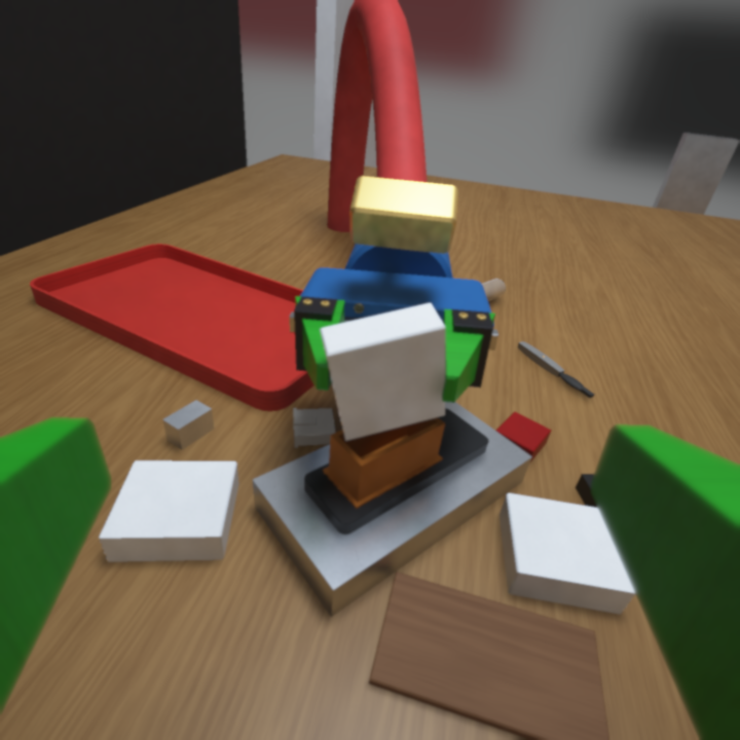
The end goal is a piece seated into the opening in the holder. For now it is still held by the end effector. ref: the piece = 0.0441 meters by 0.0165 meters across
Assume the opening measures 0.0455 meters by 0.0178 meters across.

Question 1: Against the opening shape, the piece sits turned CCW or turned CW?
CW

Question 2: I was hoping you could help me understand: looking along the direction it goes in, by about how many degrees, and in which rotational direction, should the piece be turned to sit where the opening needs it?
25° counterclockwise

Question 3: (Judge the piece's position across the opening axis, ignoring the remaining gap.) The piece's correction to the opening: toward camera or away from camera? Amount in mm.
Away from camera, 2.5 mm.

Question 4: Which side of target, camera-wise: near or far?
Near.

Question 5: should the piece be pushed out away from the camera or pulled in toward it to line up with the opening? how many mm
pushed out away from the camera, 2.5 mm

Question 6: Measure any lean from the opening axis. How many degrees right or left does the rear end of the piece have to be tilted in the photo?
10° right.

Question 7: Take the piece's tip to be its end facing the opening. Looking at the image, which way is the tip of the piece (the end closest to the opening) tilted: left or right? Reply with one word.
right

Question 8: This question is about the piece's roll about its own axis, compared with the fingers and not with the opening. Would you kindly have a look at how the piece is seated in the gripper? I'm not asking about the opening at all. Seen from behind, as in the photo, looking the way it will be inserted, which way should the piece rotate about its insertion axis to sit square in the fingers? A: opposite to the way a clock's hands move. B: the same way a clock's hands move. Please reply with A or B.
B

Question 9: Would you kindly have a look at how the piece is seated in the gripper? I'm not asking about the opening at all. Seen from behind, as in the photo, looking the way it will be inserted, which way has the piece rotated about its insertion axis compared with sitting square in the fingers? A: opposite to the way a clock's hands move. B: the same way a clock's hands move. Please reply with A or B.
A

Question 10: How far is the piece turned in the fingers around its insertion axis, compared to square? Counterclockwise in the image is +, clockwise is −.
19°

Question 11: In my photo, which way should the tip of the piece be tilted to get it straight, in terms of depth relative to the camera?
Toward the camera
